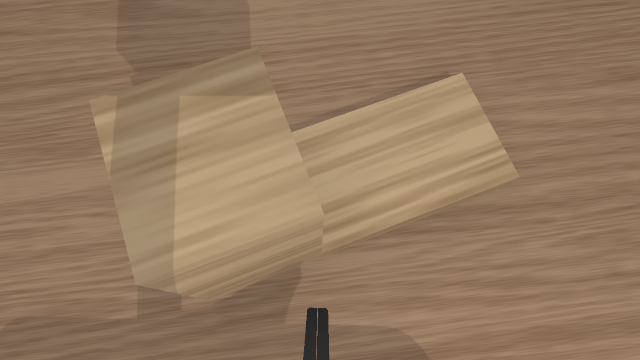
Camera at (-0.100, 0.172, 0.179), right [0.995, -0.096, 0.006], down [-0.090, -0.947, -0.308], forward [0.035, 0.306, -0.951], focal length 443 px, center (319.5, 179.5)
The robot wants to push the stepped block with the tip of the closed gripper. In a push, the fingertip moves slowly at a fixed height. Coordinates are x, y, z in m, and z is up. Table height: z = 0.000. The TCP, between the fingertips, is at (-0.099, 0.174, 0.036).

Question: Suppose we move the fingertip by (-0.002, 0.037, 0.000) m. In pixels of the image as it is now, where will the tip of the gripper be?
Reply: (300, 202)

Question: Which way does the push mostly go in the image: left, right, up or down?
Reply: up

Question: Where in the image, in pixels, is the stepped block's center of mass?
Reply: (272, 186)

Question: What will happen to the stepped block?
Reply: It slides, and turns counterclockwise by about 10° (seen from above).
